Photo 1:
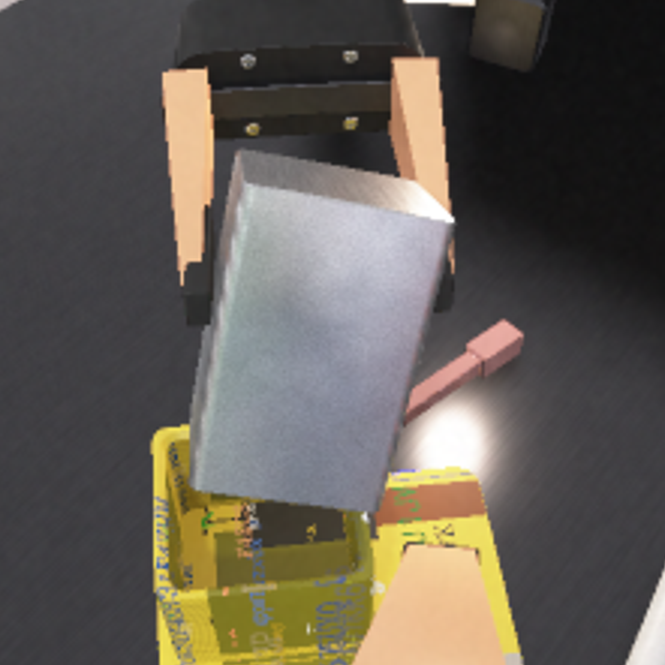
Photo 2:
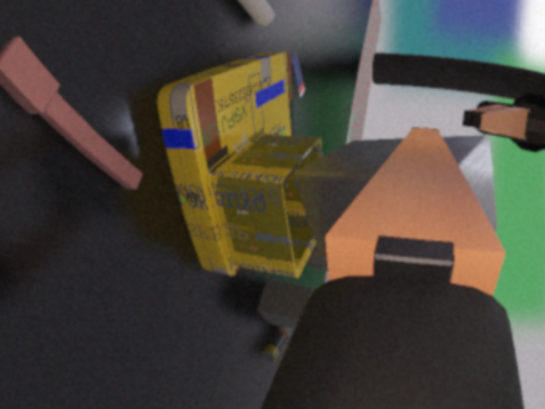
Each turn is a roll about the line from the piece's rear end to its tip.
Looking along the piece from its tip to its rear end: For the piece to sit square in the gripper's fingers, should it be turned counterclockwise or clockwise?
Counterclockwise
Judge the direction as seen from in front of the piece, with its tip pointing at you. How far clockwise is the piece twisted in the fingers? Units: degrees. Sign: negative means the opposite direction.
3.2
